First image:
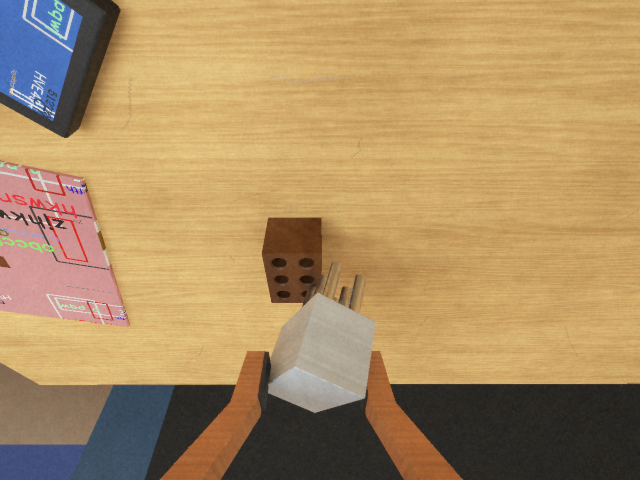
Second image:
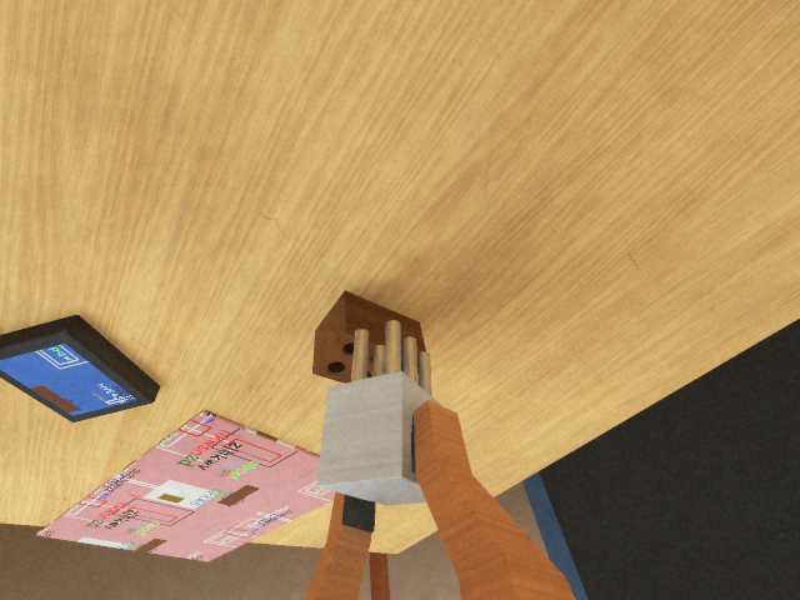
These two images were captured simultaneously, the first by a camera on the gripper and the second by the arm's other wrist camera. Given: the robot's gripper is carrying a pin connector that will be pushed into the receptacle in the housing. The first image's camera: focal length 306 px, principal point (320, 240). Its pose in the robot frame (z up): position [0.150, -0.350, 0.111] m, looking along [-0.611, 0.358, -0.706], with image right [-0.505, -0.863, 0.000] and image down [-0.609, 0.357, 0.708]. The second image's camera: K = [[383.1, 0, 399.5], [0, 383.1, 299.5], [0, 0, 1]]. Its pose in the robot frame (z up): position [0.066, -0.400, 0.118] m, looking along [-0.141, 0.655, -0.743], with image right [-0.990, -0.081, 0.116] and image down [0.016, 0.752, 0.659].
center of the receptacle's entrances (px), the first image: (294, 280)
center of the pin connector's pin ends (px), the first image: (335, 283)
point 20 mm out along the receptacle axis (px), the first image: (291, 318)
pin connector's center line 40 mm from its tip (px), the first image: (312, 370)
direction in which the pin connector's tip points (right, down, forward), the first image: [0.25, -0.71, 0.66]
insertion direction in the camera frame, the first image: [0.00, -0.71, 0.71]
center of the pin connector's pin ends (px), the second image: (394, 344)
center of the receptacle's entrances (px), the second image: (371, 368)
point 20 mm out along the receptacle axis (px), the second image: (375, 413)
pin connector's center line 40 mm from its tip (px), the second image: (392, 463)
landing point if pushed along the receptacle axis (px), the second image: (393, 336)
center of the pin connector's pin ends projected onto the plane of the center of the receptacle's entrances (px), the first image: (335, 277)

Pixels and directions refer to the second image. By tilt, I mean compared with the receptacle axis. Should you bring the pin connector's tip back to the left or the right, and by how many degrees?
The left, 7°

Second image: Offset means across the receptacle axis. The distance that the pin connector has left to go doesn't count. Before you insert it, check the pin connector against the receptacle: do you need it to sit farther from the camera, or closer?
Farther

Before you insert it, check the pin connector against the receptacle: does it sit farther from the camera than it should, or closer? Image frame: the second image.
Closer

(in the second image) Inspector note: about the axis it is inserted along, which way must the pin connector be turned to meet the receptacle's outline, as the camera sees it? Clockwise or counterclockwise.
counterclockwise

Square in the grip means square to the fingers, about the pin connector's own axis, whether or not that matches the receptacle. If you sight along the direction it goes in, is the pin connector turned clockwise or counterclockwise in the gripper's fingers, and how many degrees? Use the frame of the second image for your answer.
Clockwise, 26 degrees

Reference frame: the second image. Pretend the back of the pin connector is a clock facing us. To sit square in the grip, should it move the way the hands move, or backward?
It should move backward, 26°.

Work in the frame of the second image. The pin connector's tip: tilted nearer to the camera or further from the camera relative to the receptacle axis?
nearer

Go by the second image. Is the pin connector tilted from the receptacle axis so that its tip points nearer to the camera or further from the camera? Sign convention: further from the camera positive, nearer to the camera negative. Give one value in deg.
-12

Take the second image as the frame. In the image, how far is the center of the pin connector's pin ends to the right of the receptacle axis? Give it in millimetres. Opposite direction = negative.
9.5

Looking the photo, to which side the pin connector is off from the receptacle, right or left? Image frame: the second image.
Right

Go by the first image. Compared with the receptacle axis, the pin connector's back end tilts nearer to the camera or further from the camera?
further

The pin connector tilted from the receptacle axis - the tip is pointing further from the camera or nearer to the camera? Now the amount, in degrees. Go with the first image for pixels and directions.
nearer, 2°

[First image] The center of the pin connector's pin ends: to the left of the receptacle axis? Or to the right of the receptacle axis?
right

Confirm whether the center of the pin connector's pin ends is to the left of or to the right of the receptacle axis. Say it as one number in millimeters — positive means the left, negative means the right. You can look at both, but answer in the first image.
-19.0
